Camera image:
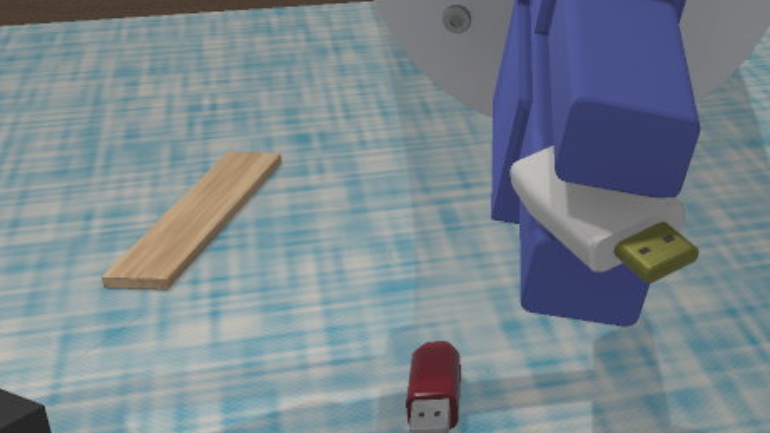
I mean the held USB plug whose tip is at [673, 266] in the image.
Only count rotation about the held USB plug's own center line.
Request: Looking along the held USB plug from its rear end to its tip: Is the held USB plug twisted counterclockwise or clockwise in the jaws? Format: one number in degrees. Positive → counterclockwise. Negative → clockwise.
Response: -17
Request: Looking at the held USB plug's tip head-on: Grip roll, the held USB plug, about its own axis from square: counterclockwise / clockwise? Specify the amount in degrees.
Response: 17° counterclockwise
